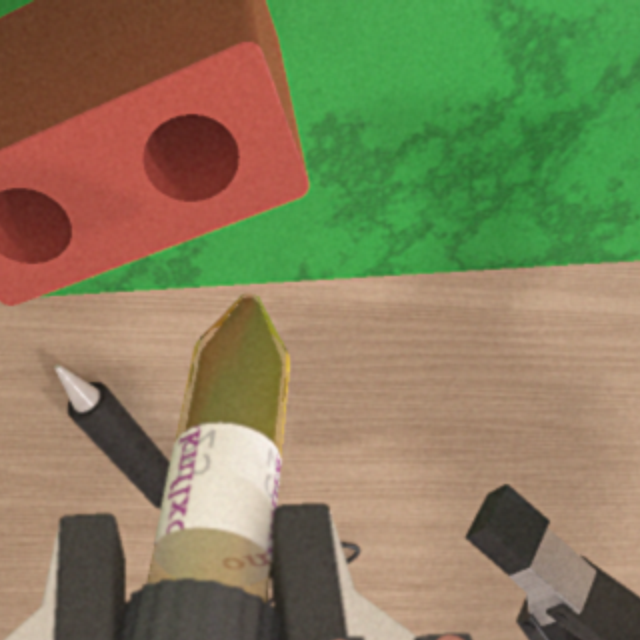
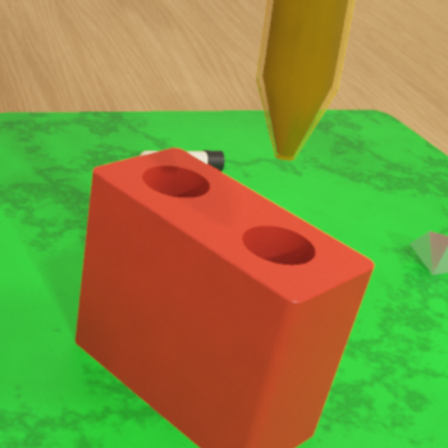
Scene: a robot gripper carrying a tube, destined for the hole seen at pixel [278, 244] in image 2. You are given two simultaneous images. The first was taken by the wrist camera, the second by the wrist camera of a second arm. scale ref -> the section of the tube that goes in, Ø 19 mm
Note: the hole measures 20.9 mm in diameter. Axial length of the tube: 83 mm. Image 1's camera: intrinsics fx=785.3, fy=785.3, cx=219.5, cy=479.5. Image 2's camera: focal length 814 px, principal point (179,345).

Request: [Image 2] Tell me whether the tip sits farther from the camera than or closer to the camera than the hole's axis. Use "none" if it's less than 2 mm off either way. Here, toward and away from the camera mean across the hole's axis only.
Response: Closer
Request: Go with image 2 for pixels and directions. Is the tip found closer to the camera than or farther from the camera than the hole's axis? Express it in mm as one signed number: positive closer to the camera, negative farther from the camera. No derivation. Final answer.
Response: 15.5
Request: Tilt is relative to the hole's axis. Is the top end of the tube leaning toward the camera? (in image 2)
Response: No
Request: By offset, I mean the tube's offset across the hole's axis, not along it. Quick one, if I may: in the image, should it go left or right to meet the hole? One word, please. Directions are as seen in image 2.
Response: right
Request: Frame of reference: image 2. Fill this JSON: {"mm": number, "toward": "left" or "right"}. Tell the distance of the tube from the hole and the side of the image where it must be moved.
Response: {"mm": 4.2, "toward": "right"}
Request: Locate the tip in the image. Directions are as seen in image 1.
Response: (249,301)
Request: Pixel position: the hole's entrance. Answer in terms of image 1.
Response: (191,160)
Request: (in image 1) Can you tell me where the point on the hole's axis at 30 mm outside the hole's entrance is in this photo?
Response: (197,250)
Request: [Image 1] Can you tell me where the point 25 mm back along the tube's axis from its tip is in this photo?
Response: (236,391)
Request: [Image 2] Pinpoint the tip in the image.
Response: (284,157)
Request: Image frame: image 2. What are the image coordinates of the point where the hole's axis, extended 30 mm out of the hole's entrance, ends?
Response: (306,143)
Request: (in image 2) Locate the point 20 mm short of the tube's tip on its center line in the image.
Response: (299,70)
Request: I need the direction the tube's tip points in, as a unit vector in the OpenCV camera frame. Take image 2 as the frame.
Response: [-0.10, 0.88, 0.46]
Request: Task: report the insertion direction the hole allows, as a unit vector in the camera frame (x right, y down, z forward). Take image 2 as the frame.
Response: [-0.16, 0.78, 0.60]
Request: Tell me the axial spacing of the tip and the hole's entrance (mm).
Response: 31.5
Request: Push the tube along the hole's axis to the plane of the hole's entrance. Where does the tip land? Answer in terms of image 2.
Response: (256,268)
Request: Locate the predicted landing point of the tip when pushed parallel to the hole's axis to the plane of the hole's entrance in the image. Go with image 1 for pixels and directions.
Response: (238,207)
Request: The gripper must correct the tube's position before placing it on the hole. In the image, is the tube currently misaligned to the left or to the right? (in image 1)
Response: To the right
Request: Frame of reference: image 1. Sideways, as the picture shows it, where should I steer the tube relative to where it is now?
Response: Further left
